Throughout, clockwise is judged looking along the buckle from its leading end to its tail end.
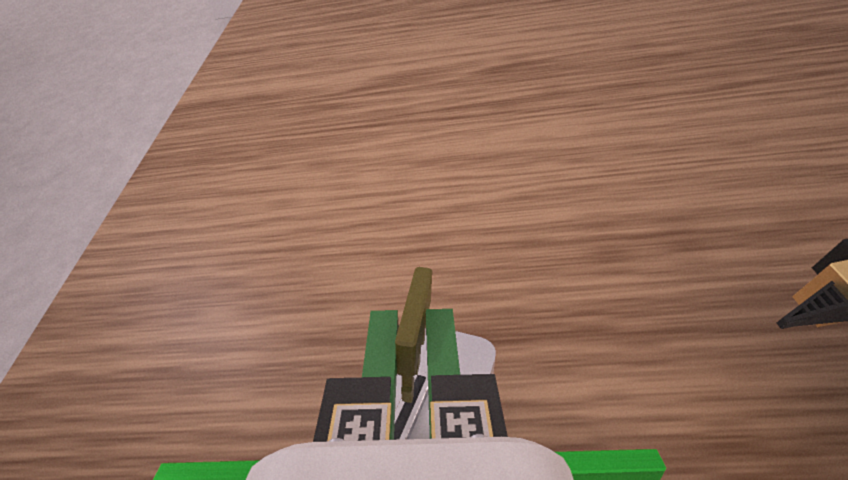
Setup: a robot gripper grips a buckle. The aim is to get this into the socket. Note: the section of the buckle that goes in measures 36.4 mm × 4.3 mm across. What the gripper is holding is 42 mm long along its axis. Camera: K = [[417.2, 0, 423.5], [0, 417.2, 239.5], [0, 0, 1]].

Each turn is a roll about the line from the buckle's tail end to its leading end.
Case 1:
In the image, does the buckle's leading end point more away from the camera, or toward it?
Away

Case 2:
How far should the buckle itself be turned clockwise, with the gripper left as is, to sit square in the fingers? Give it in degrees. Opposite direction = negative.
11
